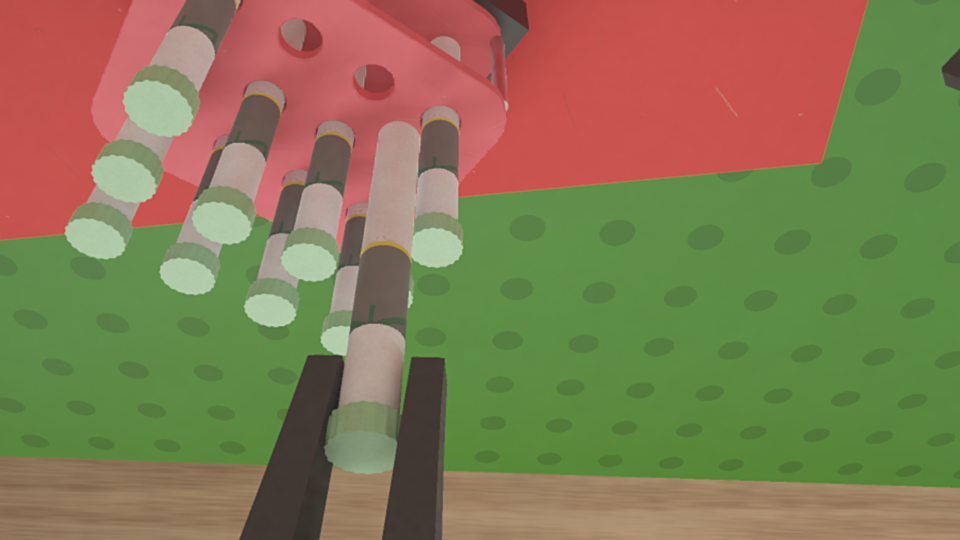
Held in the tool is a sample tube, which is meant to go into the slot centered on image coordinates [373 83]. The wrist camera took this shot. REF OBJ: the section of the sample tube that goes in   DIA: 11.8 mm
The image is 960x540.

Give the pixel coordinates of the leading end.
(399, 137)
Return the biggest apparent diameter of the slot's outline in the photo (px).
42
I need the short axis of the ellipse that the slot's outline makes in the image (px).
35
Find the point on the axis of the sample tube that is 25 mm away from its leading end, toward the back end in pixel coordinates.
(393, 192)
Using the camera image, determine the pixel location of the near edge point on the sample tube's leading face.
(401, 121)
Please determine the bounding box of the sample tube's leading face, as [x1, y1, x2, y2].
[380, 121, 418, 152]
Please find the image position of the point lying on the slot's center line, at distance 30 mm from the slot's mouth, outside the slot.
(364, 143)
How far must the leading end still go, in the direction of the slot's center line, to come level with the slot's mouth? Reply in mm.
24.0 mm
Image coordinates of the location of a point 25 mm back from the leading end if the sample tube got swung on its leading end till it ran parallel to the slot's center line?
(392, 195)
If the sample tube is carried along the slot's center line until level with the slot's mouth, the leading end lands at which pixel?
(404, 90)
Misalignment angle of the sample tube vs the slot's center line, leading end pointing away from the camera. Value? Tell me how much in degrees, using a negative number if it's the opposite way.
2
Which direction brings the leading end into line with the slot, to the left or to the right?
Left
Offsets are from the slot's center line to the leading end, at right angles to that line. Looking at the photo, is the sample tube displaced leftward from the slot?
No
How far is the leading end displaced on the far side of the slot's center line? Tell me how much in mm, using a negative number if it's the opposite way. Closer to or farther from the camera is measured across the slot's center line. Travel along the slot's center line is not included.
0.4
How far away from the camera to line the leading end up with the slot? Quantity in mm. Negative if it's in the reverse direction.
-0.4
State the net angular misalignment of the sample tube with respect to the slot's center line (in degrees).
2
